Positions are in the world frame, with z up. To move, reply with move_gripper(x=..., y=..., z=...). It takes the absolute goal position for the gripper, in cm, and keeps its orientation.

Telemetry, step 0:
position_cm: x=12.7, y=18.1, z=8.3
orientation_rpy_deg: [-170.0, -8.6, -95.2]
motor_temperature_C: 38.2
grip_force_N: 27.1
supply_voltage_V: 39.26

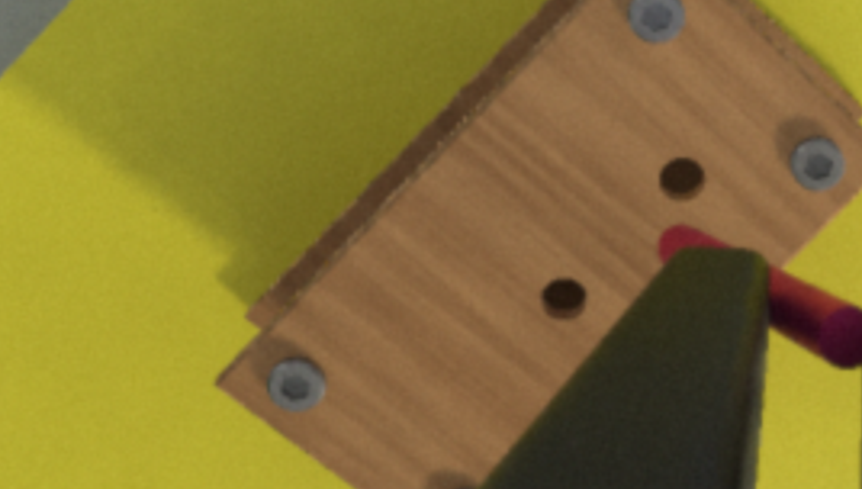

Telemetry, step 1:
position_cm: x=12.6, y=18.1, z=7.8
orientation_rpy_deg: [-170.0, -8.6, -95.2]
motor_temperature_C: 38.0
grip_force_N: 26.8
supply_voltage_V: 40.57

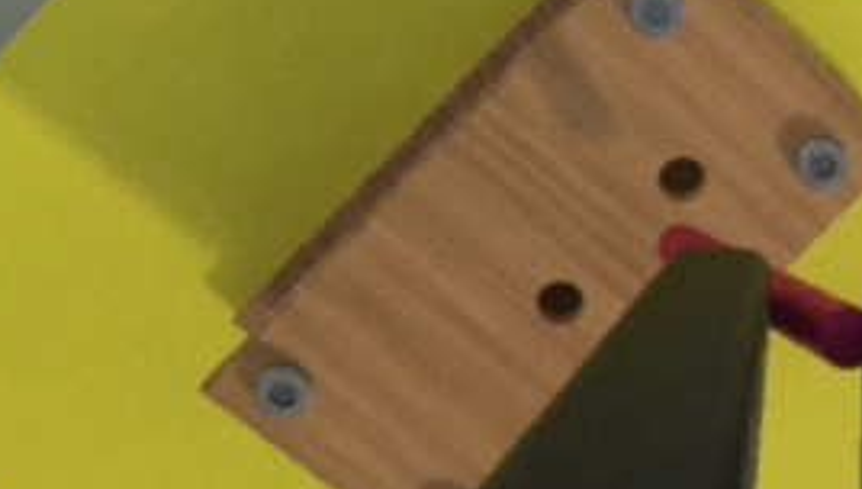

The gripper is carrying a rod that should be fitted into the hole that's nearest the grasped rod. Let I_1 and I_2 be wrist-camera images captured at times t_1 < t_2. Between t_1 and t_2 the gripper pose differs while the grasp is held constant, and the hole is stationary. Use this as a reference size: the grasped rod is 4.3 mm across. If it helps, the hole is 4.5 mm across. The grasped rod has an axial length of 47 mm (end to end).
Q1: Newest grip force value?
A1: 26.8 N
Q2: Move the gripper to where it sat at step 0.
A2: move_gripper(x=12.7, y=18.1, z=8.3)
